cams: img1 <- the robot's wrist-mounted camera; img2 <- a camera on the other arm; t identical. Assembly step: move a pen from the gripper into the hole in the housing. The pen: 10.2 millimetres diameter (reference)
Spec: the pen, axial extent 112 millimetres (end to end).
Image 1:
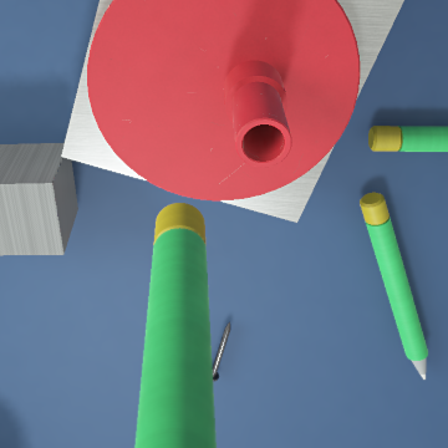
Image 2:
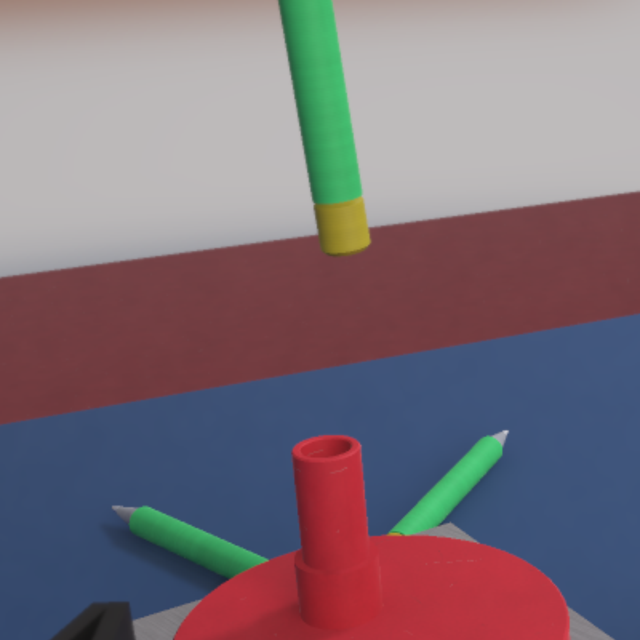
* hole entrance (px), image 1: [263, 143]
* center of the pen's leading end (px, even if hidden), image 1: [180, 222]
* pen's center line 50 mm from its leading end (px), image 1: [176, 405]
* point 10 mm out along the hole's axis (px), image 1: [266, 160]
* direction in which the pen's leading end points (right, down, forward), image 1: [0.06, -0.39, 0.92]
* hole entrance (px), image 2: [325, 447]
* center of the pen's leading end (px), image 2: [346, 250]
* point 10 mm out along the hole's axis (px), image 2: [321, 406]
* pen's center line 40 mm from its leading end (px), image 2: [313, 54]
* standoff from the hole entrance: 51.0 mm
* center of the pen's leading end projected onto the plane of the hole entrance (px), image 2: [366, 480]
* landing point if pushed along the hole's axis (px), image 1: [185, 118]
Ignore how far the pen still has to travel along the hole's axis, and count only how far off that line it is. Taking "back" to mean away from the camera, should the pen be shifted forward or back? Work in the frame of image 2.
back
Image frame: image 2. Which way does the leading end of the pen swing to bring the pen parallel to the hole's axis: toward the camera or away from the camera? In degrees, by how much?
toward, 2°
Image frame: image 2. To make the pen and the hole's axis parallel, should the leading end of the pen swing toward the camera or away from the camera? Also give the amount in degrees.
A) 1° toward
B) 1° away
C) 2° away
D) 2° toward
D
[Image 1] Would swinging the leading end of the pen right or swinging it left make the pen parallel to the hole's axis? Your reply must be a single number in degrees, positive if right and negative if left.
2
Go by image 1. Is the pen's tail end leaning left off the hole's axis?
no
